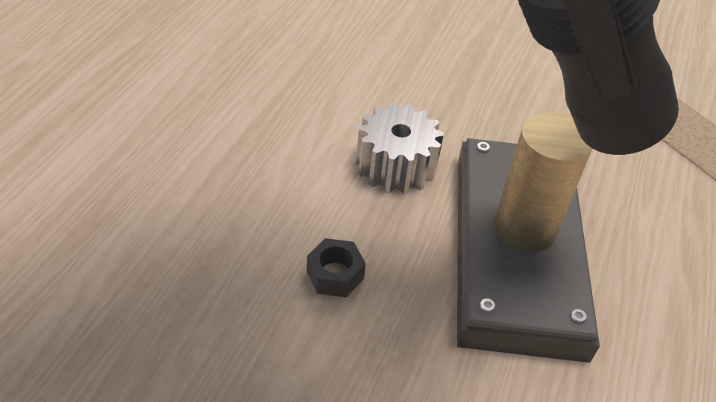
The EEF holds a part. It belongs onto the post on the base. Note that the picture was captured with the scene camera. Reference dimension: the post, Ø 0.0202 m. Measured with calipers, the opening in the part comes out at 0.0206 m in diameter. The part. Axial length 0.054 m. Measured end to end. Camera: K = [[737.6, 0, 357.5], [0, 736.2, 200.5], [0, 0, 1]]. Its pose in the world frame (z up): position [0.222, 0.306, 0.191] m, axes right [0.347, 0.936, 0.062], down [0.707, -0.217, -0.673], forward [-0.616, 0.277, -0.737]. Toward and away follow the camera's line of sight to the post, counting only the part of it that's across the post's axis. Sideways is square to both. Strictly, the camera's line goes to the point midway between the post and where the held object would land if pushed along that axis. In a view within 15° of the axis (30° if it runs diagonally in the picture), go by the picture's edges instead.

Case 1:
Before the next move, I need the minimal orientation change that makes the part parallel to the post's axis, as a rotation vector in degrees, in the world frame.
[-31, 4, 0]

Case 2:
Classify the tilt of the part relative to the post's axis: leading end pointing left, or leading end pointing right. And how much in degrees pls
right, 24°

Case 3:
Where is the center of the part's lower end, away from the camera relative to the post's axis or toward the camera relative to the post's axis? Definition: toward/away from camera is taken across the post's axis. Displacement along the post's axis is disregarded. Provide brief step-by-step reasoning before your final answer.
Leading end at (626,115), post at (557,135)
Gap along the axis ≈ 14.9 mm
Pushed straight on, it lands at (608,156)
Its miss has a component of 3.1 px toward the camera
Scale that way ≈ 2.31 px/mm
Offset = 3.1 / 2.31 = 1.3 mm
Answer: toward

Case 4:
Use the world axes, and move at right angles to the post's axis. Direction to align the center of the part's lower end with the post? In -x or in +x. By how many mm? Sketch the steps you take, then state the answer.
Move right ≈ -14.8 mm, along [0.72, 0.70, 0.00]
Move away from the camera ≈ 1.3 mm, along [-0.70, 0.72, 0.00]
x: -14.8 × 0.72 + 1.3 × -0.7 = -11.6 mm
Answer: -x, 11.6 mm

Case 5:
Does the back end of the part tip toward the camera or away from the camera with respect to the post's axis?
toward

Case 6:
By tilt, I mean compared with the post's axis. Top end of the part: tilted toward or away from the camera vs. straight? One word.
toward

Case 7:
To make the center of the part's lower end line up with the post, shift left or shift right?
left

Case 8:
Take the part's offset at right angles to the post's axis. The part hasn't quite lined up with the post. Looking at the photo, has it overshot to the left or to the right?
It has overshot to the right.

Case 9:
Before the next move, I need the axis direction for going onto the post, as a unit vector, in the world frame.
[0.00, 0.00, -1.00]
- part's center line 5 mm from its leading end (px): (622,103)
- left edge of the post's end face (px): (523,123)
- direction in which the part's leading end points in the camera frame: [0.45, 0.51, 0.73]
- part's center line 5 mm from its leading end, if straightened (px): (632,100)
